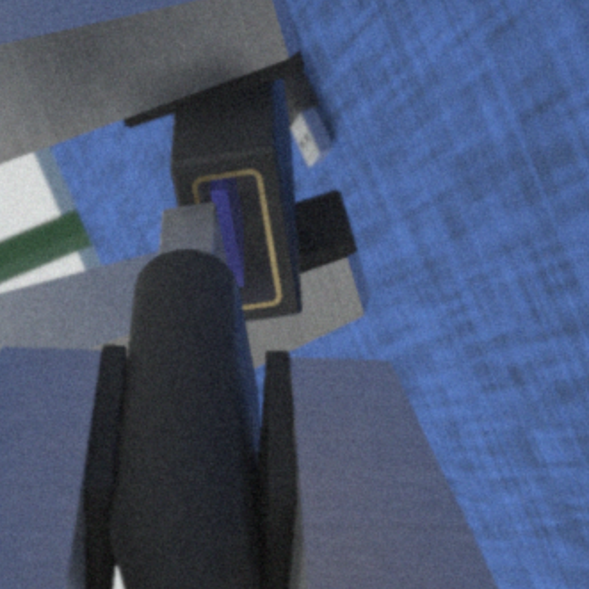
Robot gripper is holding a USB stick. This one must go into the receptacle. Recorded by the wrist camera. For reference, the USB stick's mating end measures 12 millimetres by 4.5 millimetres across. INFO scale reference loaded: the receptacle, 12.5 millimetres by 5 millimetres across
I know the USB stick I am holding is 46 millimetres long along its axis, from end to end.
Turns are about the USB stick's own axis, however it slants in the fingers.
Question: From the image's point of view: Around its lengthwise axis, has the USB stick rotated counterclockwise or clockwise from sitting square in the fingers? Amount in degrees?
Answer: Counterclockwise, 12 degrees
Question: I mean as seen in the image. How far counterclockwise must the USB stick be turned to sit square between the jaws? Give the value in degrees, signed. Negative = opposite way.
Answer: -12
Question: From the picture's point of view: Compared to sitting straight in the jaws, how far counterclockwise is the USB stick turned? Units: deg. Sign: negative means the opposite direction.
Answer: 12
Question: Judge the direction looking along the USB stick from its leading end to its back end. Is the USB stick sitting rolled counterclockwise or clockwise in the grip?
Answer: Clockwise
